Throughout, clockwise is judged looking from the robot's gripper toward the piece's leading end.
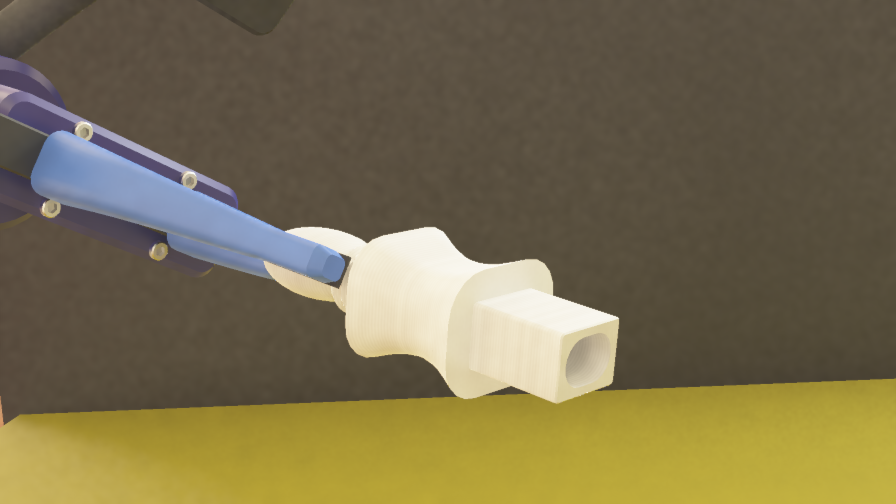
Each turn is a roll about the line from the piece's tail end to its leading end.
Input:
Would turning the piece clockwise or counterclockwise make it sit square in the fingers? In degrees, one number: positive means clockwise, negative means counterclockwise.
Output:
-27

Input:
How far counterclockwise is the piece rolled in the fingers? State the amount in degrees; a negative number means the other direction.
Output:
-27
